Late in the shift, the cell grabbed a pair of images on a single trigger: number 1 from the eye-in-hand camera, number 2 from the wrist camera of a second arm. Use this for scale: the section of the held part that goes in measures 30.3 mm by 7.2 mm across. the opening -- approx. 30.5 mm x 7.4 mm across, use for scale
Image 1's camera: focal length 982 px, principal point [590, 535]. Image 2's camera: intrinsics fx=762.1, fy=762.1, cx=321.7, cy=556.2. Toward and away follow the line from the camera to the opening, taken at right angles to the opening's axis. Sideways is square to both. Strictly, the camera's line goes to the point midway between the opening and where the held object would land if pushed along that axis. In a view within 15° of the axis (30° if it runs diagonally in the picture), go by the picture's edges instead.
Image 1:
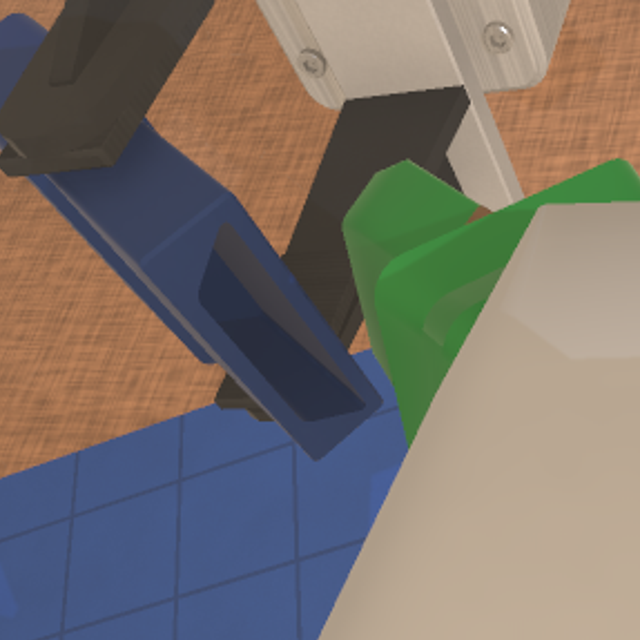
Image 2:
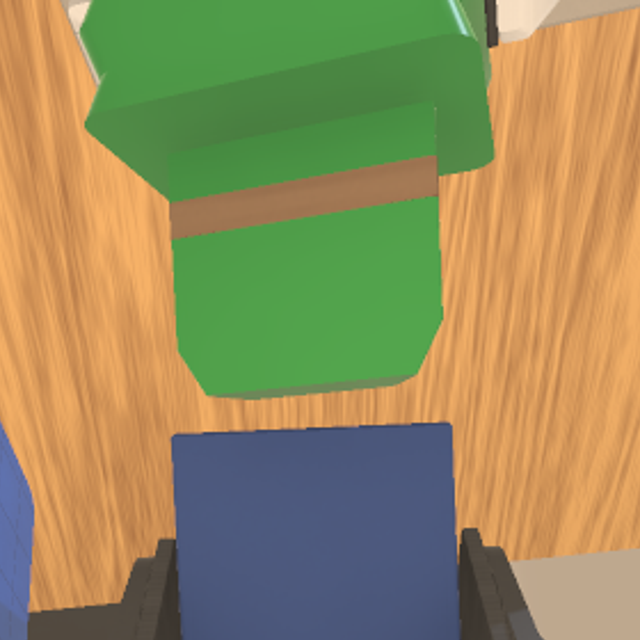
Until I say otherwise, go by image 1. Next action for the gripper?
Twist the held part 18 degrees counterclockwise, as seen from its tail end. Shift the held part 12 mm toward the bottom of the picture and 2 mm to the near side. Then push it straight in.
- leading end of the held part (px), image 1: [380, 283]
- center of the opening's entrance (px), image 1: [280, 344]
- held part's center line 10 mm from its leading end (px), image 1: [430, 322]
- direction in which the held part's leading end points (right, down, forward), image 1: [-0.65, -0.55, 0.53]
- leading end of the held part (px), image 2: [314, 389]
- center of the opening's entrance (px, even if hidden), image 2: [311, 433]
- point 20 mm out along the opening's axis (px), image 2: [304, 277]
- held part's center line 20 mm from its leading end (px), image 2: [305, 209]
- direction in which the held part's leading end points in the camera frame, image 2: [0.05, 1.00, 0.04]
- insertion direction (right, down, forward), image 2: [0.05, 1.00, 0.04]
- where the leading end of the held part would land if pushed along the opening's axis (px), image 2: [315, 419]
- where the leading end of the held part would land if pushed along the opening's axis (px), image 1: [364, 270]
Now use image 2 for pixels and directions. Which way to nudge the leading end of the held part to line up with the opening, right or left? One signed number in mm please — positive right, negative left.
-1
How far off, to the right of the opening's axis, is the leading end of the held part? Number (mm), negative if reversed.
1
